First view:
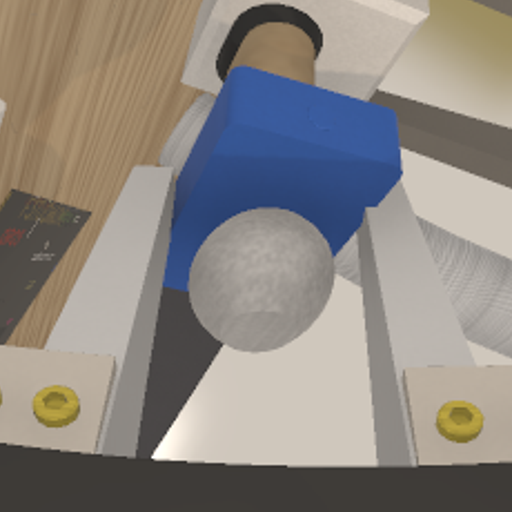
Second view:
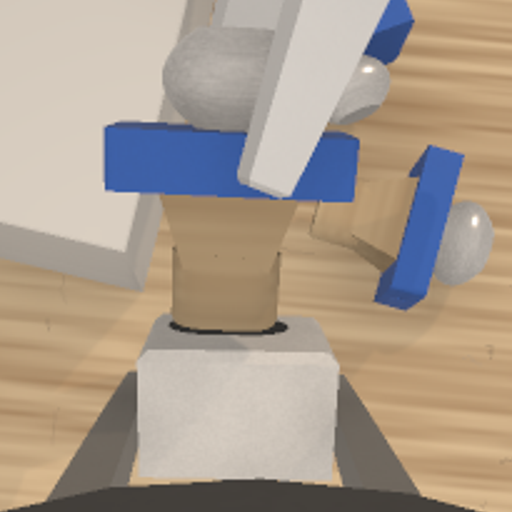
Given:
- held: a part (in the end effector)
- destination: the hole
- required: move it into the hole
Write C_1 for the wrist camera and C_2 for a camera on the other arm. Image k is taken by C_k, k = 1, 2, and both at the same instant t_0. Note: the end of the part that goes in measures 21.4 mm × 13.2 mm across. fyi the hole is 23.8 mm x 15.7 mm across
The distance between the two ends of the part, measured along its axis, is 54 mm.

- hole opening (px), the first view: [268, 54]
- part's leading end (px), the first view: [269, 63]
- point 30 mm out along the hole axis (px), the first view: [248, 185]
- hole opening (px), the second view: [228, 325]
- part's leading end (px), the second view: [224, 321]
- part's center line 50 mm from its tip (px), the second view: [235, 52]
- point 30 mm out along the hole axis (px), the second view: [231, 173]
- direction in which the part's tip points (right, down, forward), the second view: [-0.05, 0.92, 0.38]
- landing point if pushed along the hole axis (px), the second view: [223, 326]
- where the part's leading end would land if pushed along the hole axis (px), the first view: [269, 59]

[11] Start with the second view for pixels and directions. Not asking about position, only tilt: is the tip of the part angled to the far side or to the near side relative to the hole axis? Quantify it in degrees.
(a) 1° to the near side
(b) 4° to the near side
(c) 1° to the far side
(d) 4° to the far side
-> d

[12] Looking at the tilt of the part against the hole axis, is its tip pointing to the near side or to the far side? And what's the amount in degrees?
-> far side, 4°

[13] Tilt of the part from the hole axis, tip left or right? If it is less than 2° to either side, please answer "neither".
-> neither

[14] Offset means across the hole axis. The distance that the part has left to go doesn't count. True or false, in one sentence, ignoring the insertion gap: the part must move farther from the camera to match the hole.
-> True, it must move farther from the camera.

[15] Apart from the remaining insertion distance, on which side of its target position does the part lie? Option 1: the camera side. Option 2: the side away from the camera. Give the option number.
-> 1

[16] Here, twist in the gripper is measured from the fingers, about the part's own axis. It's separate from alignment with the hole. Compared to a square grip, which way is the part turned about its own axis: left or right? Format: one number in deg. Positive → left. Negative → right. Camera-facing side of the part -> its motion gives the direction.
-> 19

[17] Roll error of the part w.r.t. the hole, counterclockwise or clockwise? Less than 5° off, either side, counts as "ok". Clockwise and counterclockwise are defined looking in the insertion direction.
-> ok
